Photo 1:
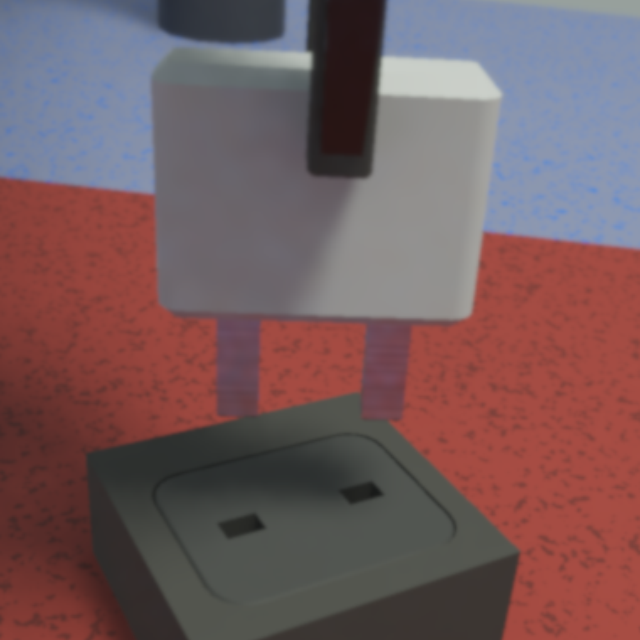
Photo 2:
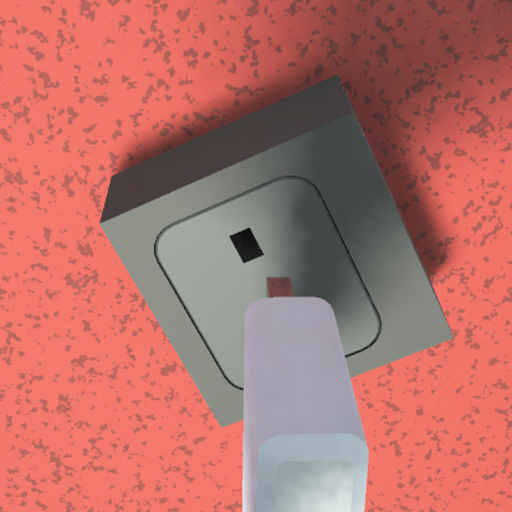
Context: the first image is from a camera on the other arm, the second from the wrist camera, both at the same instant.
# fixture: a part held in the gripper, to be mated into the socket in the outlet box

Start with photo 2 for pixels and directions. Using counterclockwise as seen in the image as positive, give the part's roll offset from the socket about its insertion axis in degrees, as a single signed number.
-26
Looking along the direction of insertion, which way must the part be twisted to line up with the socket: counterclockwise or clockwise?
counterclockwise
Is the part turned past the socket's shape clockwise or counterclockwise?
clockwise
